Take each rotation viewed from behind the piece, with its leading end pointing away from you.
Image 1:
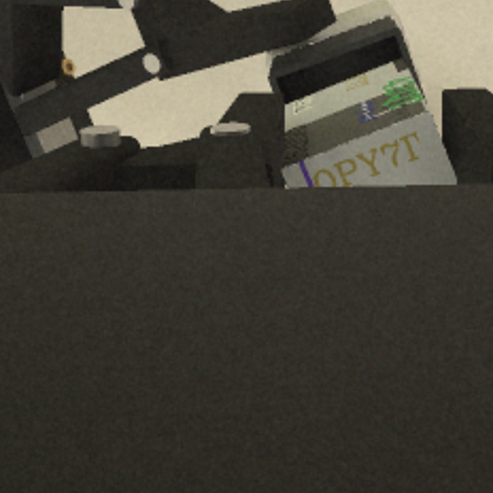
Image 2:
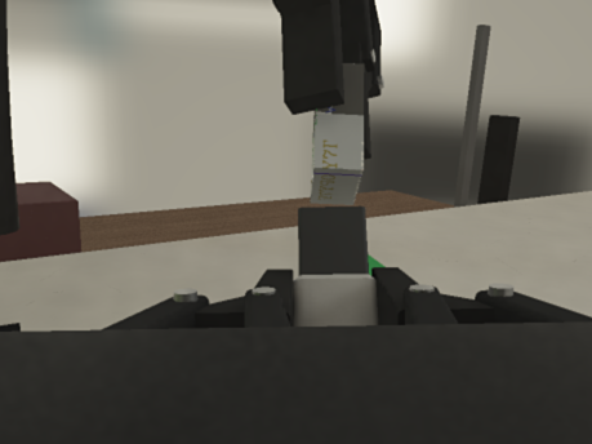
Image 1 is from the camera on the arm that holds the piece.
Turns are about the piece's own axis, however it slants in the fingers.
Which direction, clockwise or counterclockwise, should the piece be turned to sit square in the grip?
clockwise
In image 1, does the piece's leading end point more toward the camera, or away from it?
away
